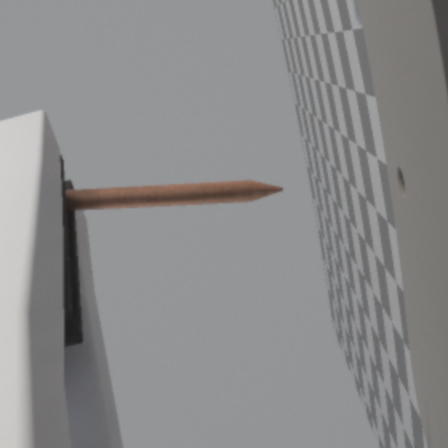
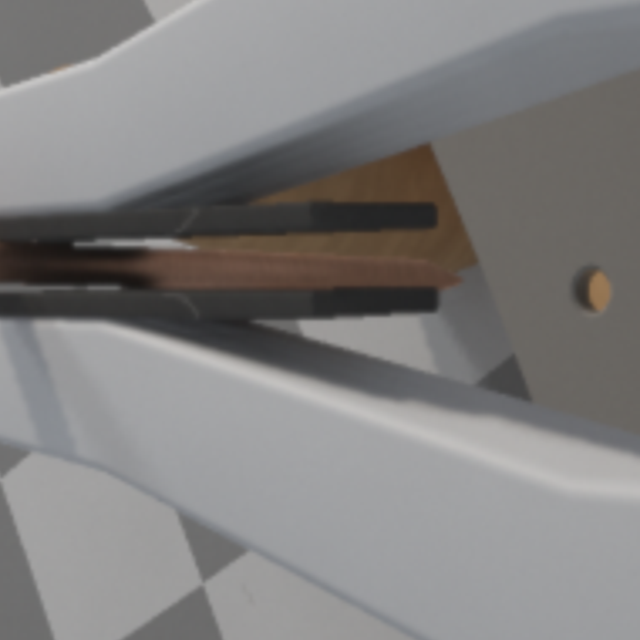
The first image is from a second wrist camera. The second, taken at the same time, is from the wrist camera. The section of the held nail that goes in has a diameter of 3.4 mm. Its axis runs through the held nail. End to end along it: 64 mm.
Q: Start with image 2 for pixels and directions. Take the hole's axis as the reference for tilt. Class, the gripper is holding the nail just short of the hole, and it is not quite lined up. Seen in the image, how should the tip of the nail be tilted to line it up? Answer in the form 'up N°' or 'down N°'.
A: up 2°

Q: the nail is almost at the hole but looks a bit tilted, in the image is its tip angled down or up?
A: its tip is angled down.

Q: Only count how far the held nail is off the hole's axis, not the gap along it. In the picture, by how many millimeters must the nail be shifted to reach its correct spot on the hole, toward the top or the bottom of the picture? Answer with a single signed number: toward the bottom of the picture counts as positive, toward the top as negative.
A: +1.2 mm

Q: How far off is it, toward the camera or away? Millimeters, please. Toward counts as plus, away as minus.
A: -2.5 mm

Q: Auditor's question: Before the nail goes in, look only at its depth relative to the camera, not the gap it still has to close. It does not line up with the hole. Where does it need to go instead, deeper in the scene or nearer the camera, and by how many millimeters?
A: Nearer the camera, 2.5 mm

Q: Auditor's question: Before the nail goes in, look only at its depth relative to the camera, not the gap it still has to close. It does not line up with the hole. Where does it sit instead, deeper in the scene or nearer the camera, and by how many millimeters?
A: Deeper in the scene, 2.5 mm

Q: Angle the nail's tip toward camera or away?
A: away

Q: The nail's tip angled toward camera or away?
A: toward
